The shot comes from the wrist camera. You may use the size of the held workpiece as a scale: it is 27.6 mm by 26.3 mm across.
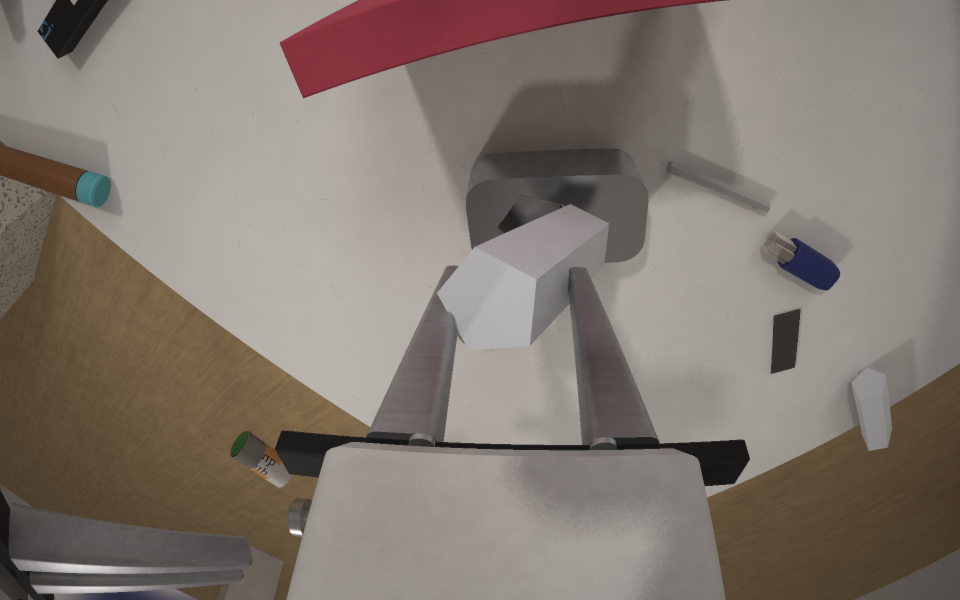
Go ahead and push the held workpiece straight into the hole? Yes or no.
No. Tilt the held workpiece's back end 18° to the right and 25° away from the viewer, pivoting on its tip. Roll it 4° anticlockwise, as seen from its back end. Move the held workpiece 0.017 m to the left and 0.001 m away from the viewer. Then push it straight in.
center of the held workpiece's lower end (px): [578, 239]
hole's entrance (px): [533, 225]
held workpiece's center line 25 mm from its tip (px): [560, 252]
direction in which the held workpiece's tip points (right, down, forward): [0.43, -0.28, 0.86]
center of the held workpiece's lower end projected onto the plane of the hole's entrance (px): [574, 219]
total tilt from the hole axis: 30°
